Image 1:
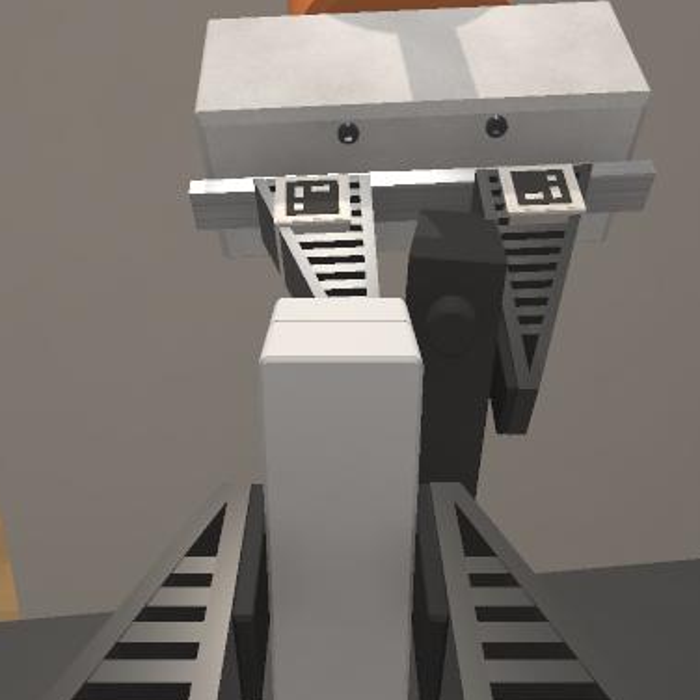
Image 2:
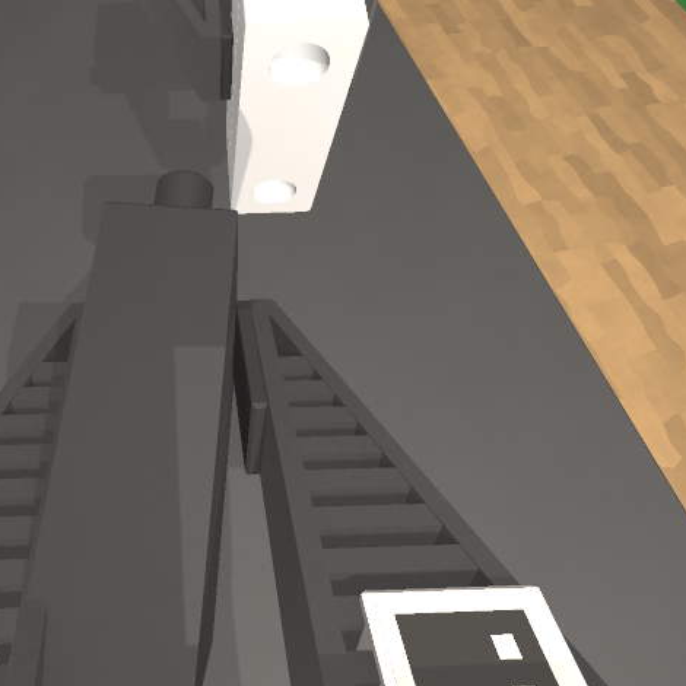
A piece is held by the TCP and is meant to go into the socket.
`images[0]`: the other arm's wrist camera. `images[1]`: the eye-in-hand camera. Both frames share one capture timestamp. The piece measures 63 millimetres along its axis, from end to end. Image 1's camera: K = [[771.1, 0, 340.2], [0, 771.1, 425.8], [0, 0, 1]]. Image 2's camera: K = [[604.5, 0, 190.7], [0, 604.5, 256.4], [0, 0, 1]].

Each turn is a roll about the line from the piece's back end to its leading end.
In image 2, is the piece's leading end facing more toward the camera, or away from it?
away

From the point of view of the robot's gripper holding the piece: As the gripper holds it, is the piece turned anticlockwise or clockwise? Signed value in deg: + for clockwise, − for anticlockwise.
-5

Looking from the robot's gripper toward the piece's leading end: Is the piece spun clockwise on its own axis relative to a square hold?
no
